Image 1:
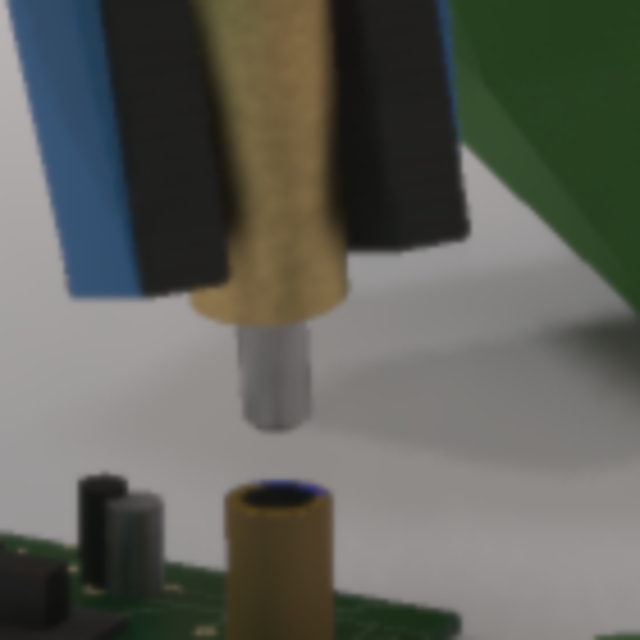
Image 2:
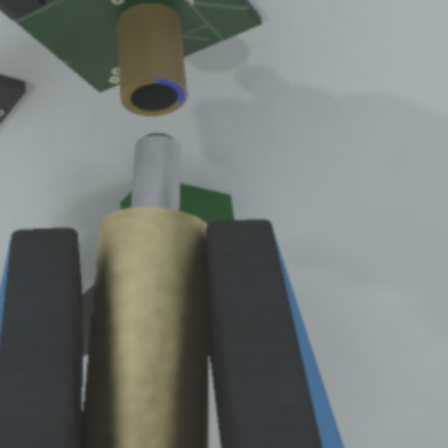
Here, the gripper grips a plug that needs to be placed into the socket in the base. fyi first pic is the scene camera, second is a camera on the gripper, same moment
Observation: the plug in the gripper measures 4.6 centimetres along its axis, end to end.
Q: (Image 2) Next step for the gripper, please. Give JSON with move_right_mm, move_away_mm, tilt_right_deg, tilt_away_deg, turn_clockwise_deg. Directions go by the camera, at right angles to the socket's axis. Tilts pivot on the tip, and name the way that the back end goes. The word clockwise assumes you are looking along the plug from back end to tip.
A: {"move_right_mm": -0.1, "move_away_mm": 0.0, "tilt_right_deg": 7, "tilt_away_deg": -5, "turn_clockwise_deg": 0}
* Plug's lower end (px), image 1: (278, 421)
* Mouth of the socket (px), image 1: (278, 497)
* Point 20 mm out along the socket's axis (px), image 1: (275, 251)
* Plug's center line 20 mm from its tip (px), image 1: (261, 185)
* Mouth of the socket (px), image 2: (154, 97)
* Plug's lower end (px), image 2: (158, 140)
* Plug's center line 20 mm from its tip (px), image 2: (150, 312)
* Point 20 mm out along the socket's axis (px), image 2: (166, 249)
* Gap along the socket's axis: 6.2 mm
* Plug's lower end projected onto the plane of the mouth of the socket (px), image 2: (154, 97)
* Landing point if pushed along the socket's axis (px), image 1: (279, 497)
